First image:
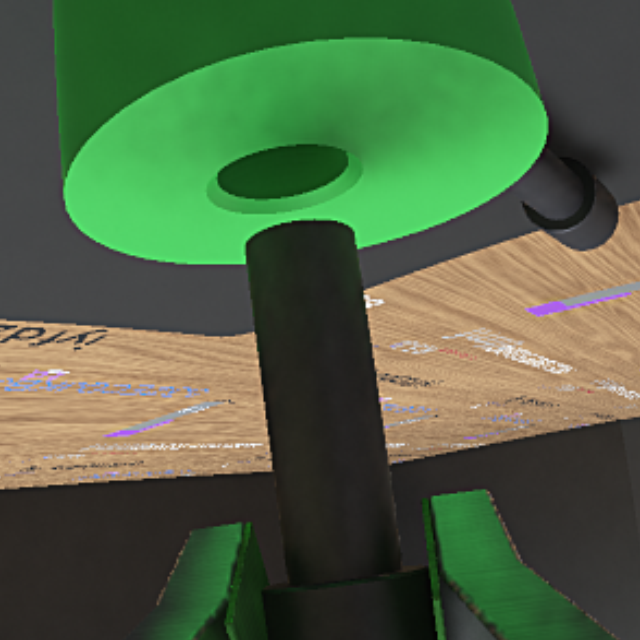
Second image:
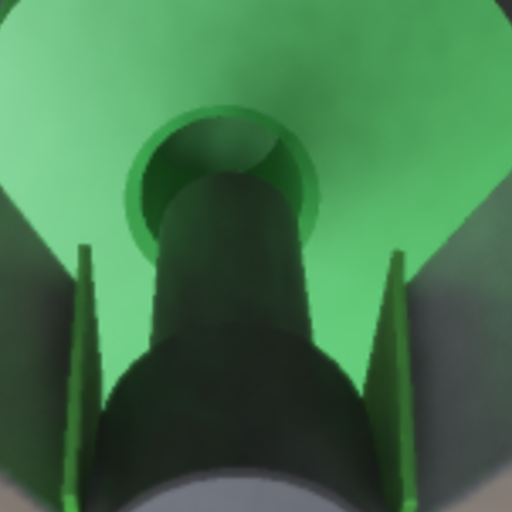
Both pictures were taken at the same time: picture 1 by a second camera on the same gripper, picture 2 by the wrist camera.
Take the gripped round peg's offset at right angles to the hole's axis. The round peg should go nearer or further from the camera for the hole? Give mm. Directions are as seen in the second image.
Nearer, 1.1 mm.

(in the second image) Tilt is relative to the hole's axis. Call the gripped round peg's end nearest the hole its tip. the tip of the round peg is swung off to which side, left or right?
right

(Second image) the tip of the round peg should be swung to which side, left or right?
left

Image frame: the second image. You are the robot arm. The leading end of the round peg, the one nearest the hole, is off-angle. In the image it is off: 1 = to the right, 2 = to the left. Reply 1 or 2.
1
